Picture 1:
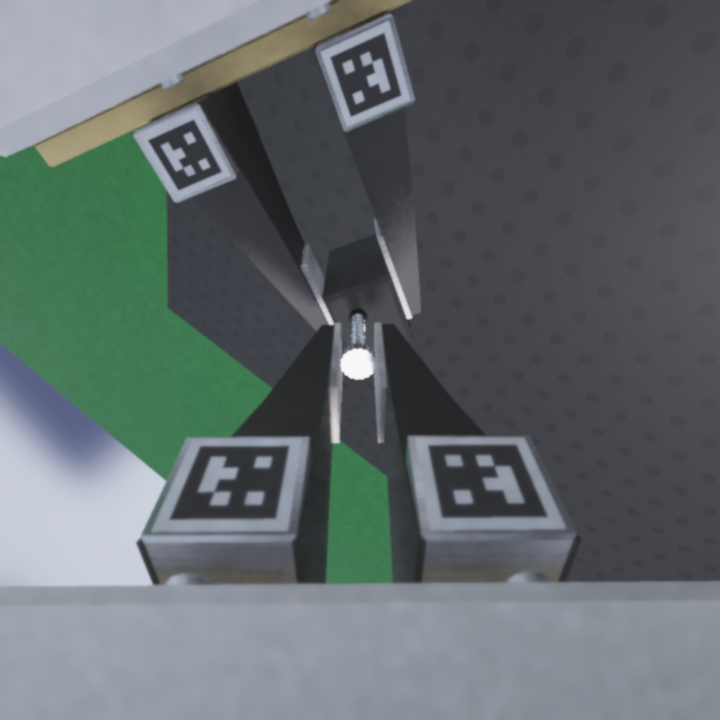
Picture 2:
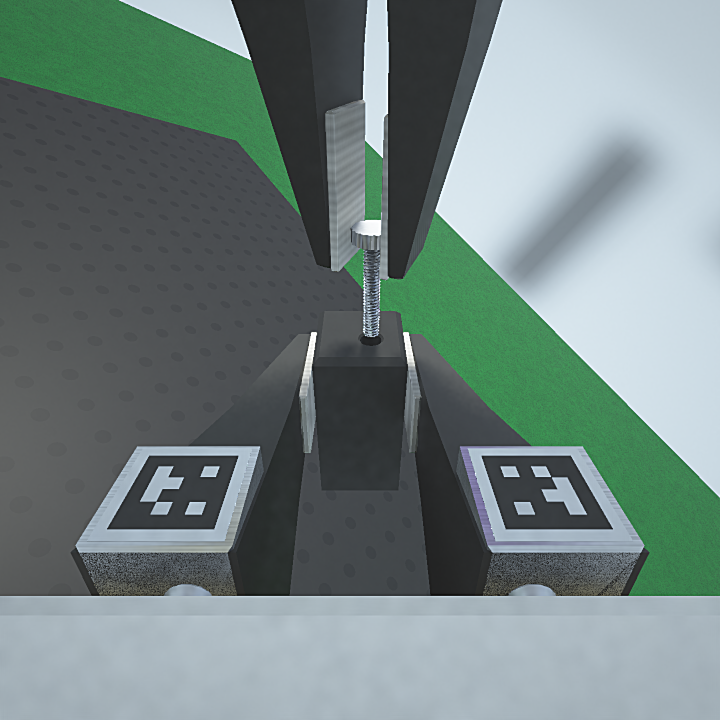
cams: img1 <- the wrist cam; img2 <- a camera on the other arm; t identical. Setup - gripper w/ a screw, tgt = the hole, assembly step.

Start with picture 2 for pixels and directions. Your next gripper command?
It's lined up and straight, so guide it straight in.
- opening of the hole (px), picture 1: (358, 316)
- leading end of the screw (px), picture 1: (358, 318)
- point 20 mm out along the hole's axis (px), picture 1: (358, 347)
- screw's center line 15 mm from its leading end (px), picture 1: (358, 341)
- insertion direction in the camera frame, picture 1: [-0.01, -0.52, 0.85]
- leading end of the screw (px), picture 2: (371, 333)
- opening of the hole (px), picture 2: (370, 338)
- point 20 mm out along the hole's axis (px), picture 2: (372, 265)
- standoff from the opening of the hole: 2 mm
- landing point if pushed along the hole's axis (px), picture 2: (370, 338)
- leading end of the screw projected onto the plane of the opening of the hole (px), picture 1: (358, 316)
